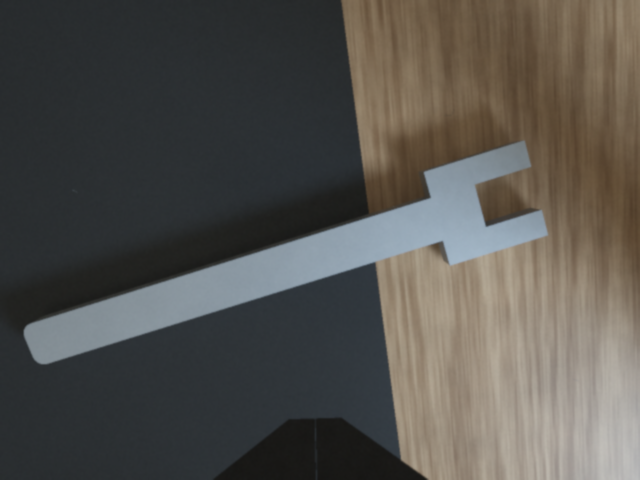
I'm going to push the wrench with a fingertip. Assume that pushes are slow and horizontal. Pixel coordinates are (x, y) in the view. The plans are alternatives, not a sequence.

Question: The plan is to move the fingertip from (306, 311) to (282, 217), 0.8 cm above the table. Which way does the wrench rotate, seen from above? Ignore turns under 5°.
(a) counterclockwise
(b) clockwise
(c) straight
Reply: b

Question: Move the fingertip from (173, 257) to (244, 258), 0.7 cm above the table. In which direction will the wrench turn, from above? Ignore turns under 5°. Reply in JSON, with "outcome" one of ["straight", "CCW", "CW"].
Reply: {"outcome": "straight"}

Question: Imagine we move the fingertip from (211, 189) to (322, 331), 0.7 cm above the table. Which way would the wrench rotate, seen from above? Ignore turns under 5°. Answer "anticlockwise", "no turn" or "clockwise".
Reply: anticlockwise

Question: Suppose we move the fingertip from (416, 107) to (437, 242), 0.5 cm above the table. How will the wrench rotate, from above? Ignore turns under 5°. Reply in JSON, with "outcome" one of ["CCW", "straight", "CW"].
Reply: {"outcome": "CW"}

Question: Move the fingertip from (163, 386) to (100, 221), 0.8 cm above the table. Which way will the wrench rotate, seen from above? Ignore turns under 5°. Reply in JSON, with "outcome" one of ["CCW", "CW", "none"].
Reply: {"outcome": "CW"}

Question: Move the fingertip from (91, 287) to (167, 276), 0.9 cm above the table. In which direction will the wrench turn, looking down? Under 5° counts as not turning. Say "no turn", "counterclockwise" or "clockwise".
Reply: no turn
